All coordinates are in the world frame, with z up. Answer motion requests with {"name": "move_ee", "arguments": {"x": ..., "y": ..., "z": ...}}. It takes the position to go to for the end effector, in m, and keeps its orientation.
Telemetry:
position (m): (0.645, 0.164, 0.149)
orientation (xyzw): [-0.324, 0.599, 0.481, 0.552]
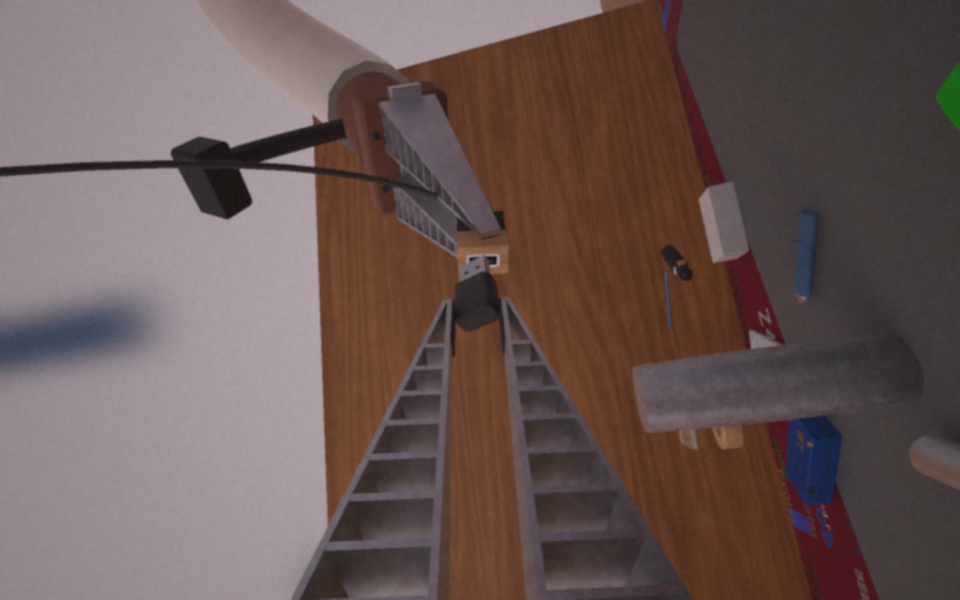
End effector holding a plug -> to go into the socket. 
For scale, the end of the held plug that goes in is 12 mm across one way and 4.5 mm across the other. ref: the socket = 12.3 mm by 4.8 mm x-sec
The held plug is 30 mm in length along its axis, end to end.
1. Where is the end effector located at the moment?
(0.645, 0.164, 0.149)
